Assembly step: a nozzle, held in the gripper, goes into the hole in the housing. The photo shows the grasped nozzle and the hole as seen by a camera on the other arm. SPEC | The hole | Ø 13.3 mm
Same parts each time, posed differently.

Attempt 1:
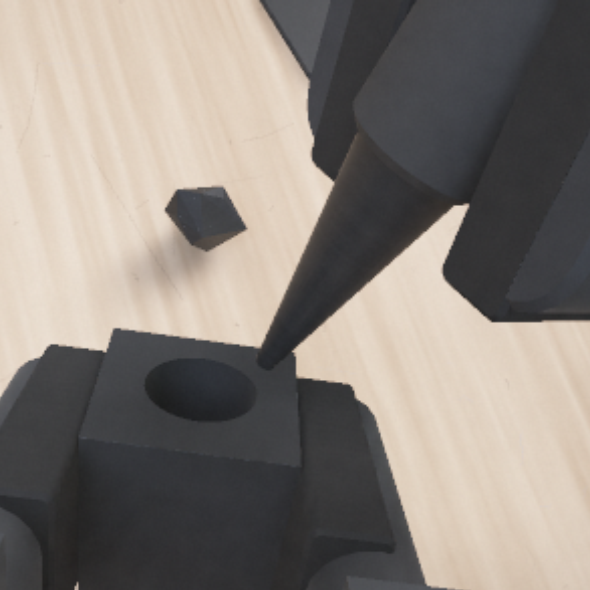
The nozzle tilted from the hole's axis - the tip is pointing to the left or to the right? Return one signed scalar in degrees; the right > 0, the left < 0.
-21

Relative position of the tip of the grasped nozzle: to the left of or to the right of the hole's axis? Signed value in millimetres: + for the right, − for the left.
6.8

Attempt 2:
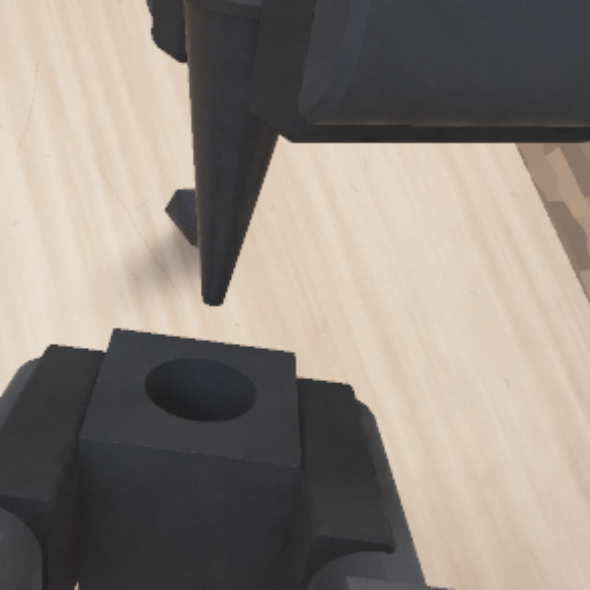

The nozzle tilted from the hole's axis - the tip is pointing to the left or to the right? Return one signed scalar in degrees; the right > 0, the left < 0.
0

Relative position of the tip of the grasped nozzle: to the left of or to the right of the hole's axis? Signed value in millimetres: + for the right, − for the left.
0.0

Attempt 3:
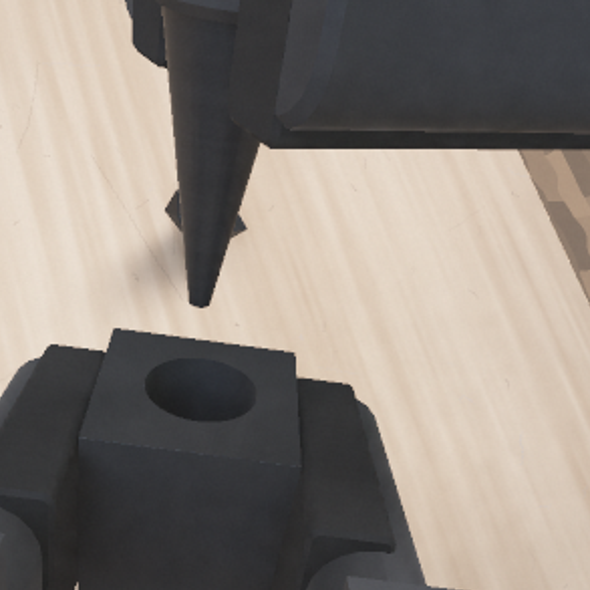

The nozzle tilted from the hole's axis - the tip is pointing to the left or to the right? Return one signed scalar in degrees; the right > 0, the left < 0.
1

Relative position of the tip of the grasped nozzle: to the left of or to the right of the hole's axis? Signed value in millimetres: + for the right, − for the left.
-1.4
